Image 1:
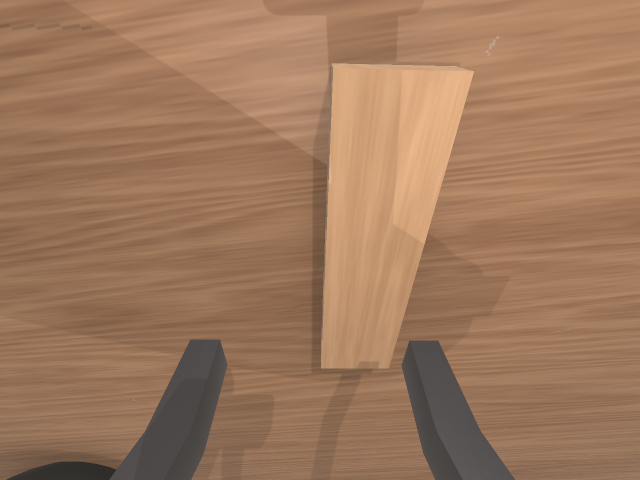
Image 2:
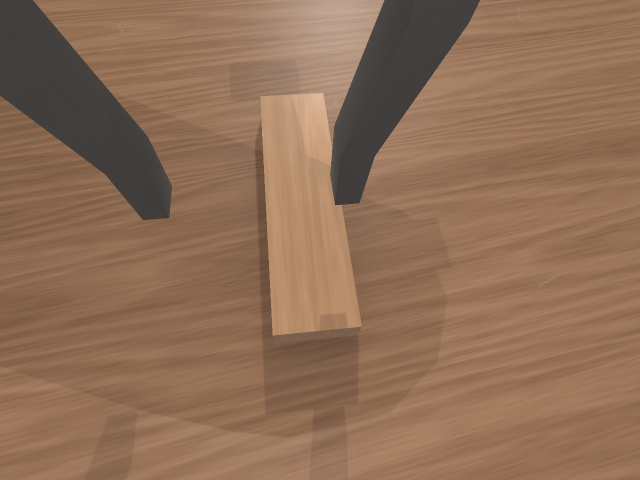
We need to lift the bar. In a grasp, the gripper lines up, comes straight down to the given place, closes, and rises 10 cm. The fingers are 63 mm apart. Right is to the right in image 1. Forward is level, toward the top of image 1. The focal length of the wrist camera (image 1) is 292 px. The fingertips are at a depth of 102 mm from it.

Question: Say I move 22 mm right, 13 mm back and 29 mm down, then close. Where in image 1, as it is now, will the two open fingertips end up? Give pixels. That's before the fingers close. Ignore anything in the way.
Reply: [294, 312] and [432, 313]

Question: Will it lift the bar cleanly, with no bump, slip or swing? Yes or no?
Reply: Yes
